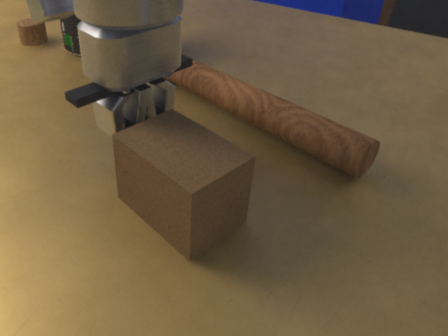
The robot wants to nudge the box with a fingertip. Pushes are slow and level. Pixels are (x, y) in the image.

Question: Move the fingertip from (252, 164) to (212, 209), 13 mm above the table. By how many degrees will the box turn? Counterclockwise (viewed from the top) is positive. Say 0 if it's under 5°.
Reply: -40
